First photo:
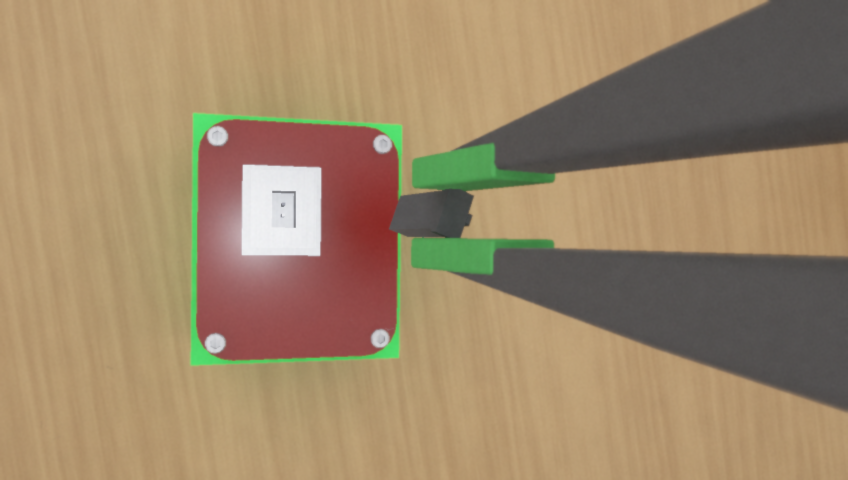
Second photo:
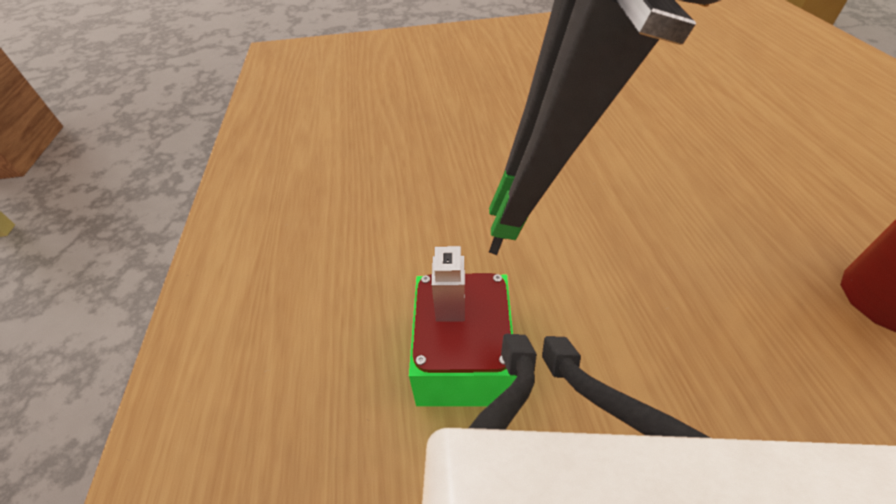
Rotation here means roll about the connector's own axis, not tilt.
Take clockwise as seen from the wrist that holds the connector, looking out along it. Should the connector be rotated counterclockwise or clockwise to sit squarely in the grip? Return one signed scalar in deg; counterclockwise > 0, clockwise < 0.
20
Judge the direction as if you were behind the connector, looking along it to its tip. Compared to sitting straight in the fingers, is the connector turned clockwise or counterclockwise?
clockwise
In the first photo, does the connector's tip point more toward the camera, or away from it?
away
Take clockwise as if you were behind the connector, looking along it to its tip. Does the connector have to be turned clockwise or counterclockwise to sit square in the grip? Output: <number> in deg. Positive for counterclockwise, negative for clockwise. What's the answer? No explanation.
20
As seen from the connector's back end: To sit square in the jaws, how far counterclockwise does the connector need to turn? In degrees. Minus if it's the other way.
20
